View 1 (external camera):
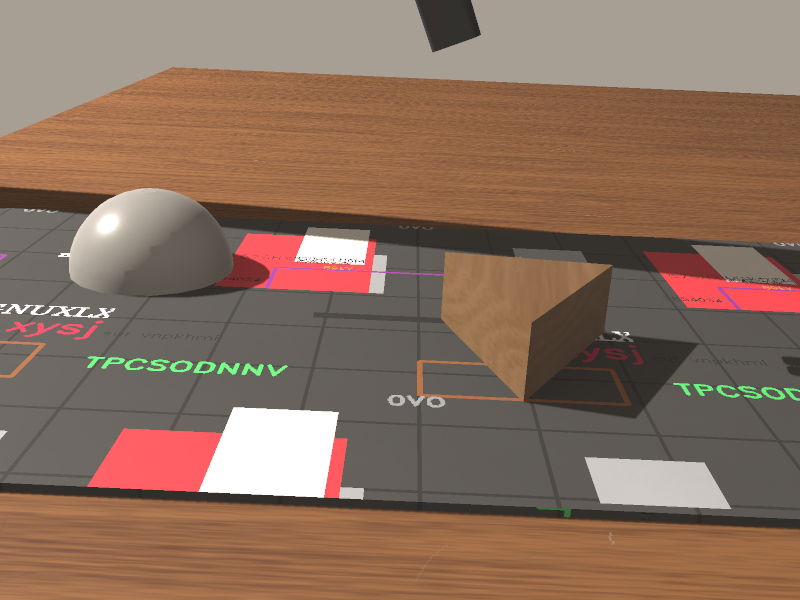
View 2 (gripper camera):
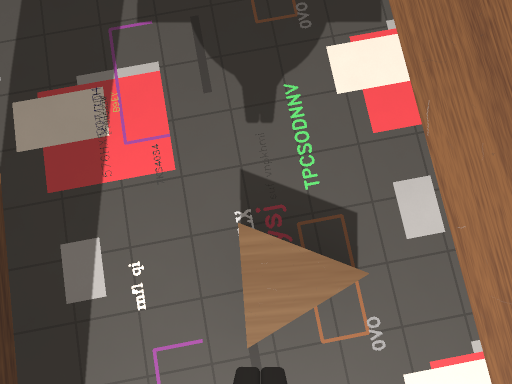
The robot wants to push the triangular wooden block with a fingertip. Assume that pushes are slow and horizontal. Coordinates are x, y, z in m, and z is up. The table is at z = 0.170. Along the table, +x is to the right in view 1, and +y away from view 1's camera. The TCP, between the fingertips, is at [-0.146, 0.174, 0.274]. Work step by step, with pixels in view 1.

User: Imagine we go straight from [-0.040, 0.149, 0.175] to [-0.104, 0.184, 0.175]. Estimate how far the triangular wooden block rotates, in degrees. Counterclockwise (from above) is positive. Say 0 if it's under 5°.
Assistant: Center of mass: [525, 313]
Path: [739, 350] to [544, 307]
Looking along the push, its line passes 0.031 m right of the center of mass.
Pushing on the right turns it counterclockwise.
Answer: 54
